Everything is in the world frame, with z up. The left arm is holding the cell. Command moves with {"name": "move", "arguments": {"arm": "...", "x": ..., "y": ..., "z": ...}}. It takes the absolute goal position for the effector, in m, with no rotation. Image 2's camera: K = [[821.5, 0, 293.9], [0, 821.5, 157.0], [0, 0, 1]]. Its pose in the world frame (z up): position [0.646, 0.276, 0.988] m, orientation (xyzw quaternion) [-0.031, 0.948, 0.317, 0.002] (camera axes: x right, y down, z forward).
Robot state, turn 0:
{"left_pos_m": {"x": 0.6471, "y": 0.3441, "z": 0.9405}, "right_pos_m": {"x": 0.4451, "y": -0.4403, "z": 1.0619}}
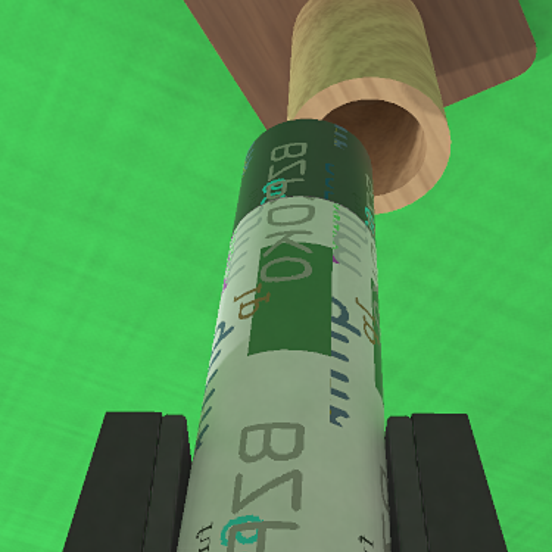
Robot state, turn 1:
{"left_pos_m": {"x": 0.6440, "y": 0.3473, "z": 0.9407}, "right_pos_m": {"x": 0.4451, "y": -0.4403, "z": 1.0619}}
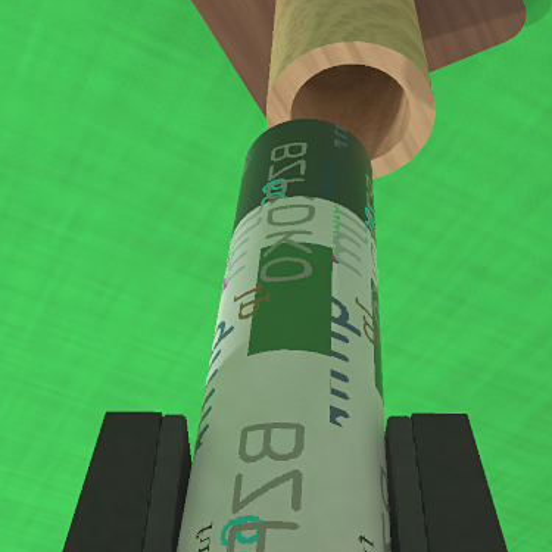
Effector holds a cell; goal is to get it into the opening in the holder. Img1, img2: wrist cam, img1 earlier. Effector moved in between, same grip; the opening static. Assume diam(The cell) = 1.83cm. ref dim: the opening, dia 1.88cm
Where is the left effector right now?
{"x": 0.6440, "y": 0.3473, "z": 0.9407}
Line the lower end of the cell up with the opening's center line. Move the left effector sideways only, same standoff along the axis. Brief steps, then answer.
Now at {"x": 0.6440, "y": 0.3473, "z": 0.9407}
Move by {"x": -0.0065, "y": -0.0003, "z": 0.0000}
x: 0.6440 - 0.0065 = 0.6375
y: 0.3473 - 0.0003 = 0.3470
z: 0.9407 + 0.0000 = 0.9407
=> {"name": "move", "arguments": {"arm": "left", "x": 0.6375, "y": 0.3470, "z": 0.9407}}
